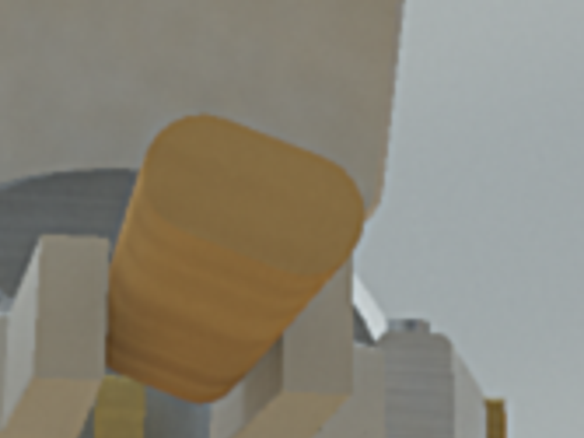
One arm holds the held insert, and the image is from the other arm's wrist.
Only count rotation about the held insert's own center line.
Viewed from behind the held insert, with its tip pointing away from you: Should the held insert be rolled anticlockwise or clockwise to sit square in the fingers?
Clockwise
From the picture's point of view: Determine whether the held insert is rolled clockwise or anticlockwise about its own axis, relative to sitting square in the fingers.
Clockwise
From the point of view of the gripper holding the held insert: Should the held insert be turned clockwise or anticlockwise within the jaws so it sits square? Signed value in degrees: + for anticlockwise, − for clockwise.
-18.7
